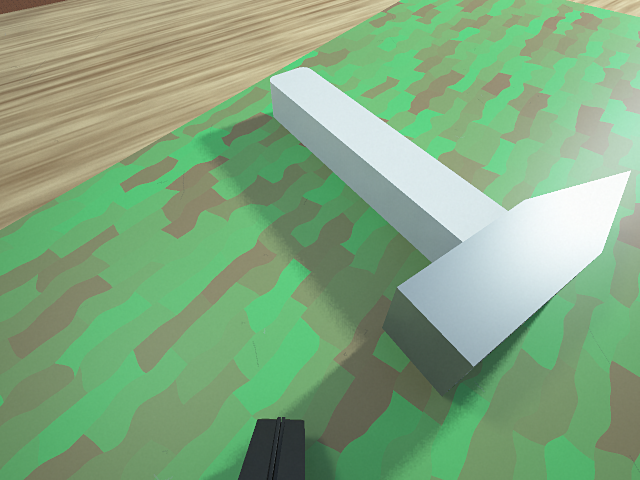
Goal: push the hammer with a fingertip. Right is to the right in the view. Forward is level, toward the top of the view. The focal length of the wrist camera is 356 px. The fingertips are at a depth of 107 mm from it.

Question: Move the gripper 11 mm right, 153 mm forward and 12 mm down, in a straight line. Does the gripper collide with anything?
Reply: Yes.

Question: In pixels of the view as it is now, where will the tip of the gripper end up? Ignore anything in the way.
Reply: (318, 144)

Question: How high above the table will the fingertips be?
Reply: -5 mm

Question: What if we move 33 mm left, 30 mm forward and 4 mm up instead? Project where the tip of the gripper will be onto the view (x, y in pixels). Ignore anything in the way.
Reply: (191, 330)

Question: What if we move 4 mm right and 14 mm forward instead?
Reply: (295, 381)
